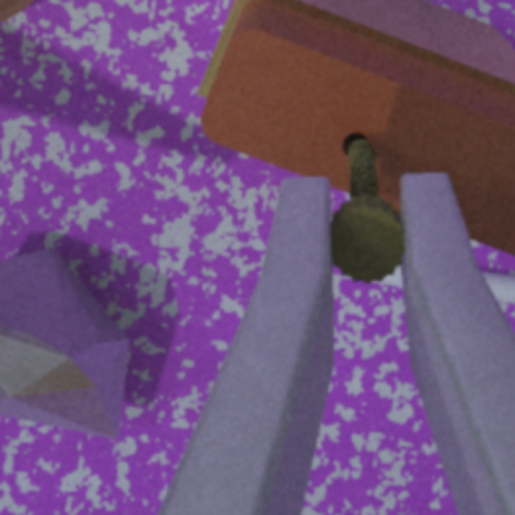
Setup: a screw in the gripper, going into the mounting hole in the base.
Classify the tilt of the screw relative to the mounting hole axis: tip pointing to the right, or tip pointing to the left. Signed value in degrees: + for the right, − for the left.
2.0
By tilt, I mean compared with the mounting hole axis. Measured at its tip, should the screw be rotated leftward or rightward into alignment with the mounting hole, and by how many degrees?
Leftward, 2.0°
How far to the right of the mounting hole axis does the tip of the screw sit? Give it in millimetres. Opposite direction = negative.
0.9
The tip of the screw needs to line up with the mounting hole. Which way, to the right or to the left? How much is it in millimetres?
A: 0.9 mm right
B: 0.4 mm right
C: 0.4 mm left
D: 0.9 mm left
D
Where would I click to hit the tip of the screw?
(361, 151)
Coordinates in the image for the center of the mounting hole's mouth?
(355, 145)
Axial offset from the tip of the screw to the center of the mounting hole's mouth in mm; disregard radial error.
1.3 mm
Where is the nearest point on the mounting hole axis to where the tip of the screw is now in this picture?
(356, 148)
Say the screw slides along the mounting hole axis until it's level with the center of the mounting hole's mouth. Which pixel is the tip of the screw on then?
(361, 148)
